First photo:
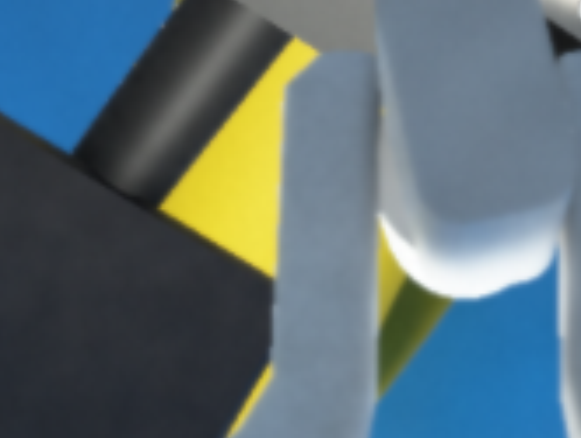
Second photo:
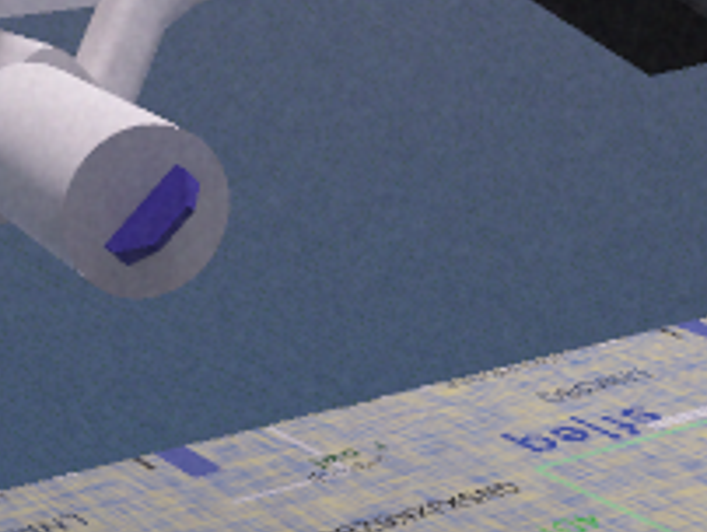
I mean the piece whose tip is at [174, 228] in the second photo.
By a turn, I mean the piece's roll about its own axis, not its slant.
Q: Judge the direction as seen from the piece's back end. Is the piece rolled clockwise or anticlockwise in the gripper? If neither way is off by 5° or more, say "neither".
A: Anticlockwise

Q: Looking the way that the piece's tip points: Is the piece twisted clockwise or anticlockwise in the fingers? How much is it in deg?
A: Anticlockwise, 12.8°

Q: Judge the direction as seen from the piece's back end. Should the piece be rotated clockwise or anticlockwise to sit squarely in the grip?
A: Clockwise

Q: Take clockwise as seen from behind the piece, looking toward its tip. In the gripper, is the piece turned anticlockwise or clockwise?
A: Anticlockwise
